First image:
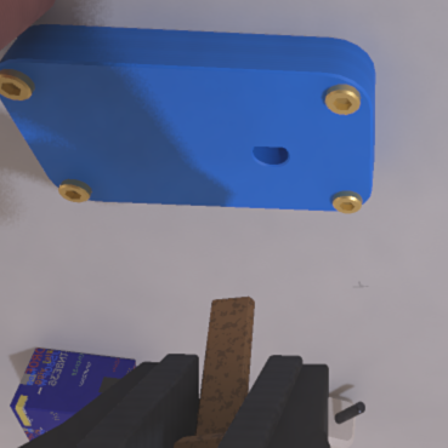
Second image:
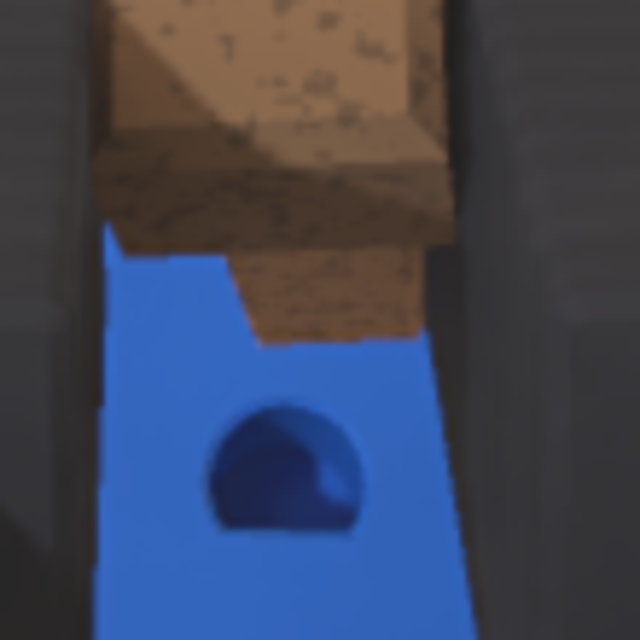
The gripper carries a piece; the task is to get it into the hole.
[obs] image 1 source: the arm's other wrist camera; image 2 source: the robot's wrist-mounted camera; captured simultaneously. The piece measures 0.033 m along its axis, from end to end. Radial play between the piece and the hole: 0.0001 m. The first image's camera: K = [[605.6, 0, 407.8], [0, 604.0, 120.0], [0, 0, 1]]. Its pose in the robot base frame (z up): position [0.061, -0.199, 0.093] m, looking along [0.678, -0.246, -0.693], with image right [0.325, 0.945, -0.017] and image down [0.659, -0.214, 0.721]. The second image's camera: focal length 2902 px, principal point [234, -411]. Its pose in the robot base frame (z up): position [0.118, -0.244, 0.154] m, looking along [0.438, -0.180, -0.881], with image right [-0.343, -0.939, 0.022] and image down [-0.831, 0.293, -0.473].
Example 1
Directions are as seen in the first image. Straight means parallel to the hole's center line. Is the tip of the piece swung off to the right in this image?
No.
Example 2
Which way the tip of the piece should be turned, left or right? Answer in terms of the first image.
It should be turned to the right.
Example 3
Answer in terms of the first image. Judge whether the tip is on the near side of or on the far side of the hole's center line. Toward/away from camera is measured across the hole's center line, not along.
far side
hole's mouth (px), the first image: [270, 154]
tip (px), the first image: [233, 303]
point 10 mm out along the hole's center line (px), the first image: [261, 193]
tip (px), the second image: [337, 288]
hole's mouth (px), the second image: [287, 482]
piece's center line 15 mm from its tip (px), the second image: [306, 169]
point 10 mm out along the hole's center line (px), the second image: [296, 437]
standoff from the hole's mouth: 33.3 mm
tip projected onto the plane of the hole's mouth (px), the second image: [300, 468]
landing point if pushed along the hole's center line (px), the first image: [267, 156]
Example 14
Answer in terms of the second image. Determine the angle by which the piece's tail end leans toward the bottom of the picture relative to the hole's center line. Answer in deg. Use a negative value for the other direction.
0
